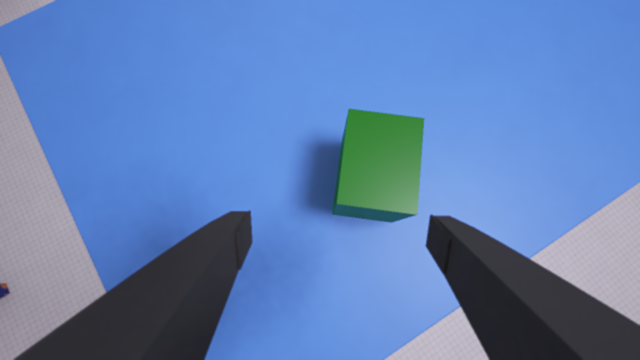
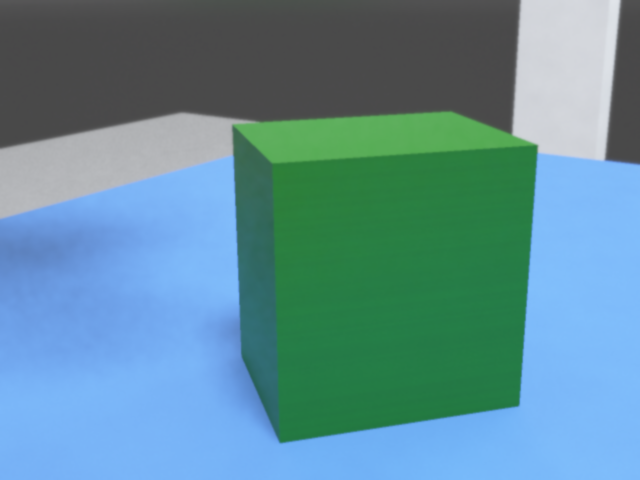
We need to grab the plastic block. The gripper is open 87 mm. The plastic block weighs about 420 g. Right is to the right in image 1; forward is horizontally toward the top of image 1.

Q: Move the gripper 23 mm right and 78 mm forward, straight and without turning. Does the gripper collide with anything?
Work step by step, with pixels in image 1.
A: Path of the gripper's tip: (339, 228) to (379, 84)
Height above the table: 176 mm to 176 mm
Nothing is in the way.
Answer: No.

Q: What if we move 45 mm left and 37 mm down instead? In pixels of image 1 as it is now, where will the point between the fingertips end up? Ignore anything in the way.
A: (262, 231)

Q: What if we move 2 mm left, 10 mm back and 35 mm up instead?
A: (340, 249)
